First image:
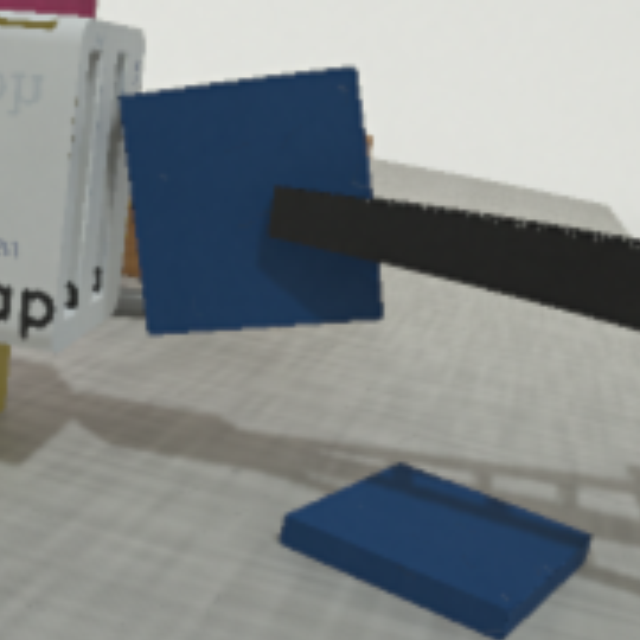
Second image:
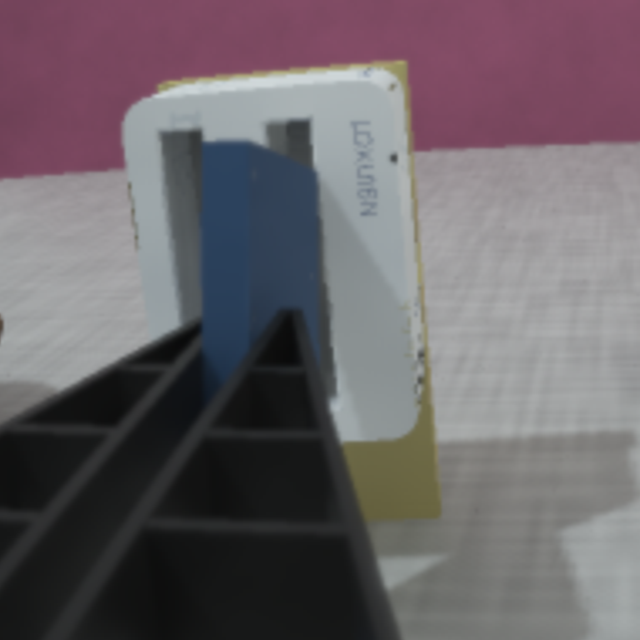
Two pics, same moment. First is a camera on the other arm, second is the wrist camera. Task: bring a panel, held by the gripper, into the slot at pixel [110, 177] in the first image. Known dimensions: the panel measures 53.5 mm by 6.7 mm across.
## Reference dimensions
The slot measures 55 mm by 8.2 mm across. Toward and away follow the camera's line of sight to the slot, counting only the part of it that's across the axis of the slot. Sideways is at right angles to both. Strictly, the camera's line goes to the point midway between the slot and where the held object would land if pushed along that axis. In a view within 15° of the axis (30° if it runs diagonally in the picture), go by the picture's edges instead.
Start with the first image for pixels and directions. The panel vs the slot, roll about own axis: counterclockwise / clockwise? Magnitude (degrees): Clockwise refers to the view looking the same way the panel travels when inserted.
3 degrees clockwise

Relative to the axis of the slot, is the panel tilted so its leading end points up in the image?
No

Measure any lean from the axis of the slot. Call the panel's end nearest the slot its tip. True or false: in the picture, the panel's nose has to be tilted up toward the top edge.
True

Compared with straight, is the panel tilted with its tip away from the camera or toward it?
It's tilted with its tip away from the camera.

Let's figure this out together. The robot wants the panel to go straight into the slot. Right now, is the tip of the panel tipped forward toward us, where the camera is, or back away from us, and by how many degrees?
Back away from us, 3 degrees.

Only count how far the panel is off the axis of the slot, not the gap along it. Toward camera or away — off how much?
1.1 mm away from the camera.

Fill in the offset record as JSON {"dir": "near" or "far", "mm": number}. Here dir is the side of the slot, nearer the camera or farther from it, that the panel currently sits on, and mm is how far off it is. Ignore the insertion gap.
{"dir": "far", "mm": 1.1}

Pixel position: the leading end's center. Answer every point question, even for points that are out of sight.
[137, 215]

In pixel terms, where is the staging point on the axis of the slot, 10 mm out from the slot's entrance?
[154, 183]

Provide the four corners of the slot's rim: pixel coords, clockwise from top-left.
[118, 54], [128, 55], [102, 293], [92, 299]

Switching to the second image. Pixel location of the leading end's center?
[300, 320]

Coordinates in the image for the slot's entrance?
[301, 269]

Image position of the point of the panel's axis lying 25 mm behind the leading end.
[269, 327]

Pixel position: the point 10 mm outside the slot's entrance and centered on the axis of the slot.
[293, 284]

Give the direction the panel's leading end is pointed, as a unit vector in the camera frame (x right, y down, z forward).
[0.02, -0.03, 1.00]

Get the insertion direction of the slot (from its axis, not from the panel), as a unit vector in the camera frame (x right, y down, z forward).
[-0.02, -0.28, 0.96]

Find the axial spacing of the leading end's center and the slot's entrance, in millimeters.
7.0

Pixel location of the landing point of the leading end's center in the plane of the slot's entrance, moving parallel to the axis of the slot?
[306, 309]

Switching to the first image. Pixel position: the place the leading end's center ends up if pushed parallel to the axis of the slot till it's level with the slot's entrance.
[107, 210]
